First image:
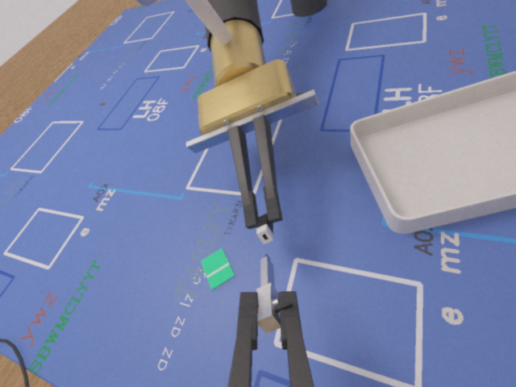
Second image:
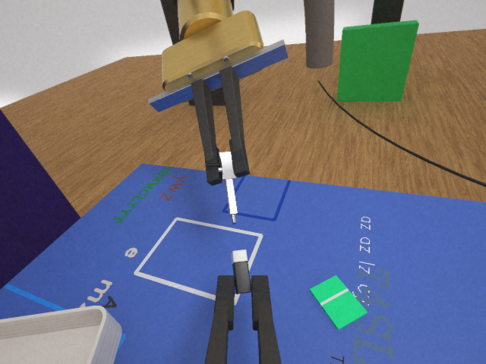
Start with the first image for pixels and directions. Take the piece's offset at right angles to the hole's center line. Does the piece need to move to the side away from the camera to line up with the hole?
No

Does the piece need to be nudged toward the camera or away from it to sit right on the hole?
Toward it

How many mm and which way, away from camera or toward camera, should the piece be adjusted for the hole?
3 mm toward the camera.

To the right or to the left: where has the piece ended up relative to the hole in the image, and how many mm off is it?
To the right, 2 mm

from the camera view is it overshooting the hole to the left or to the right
to the right

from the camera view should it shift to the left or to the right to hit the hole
to the left

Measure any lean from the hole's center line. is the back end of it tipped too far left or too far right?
right

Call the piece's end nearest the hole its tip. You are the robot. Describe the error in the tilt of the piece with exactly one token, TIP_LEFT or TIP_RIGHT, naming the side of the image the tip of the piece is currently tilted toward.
TIP_LEFT

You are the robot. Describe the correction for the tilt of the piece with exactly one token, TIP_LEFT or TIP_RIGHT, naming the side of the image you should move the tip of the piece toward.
TIP_RIGHT

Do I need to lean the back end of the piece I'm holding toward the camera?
Yes.

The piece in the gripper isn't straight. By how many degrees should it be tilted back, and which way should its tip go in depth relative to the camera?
2°, tip away from the camera
